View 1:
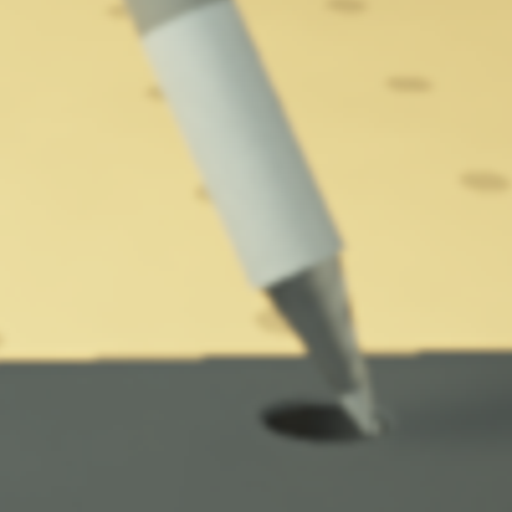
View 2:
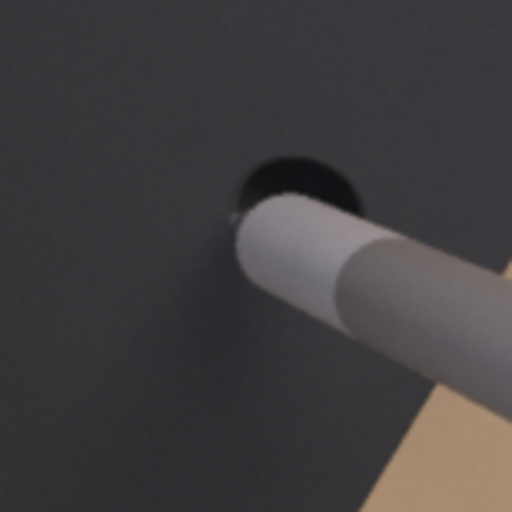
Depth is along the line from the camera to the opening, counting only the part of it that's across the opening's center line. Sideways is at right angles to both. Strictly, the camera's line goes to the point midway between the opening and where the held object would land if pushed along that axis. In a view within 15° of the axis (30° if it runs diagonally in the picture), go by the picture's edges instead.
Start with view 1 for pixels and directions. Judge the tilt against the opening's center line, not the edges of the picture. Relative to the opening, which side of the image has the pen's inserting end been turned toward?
Right
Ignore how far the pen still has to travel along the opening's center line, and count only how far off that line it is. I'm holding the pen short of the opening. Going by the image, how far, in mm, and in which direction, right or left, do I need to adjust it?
3.7 mm, left
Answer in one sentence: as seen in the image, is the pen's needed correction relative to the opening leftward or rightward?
Its needed correction is leftward.
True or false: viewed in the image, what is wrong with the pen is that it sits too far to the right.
True
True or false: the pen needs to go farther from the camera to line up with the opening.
True
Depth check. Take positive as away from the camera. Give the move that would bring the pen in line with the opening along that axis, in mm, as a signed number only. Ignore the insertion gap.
+3.8
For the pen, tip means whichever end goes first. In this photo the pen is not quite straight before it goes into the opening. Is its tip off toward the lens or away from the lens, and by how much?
Toward the lens, 14.2°
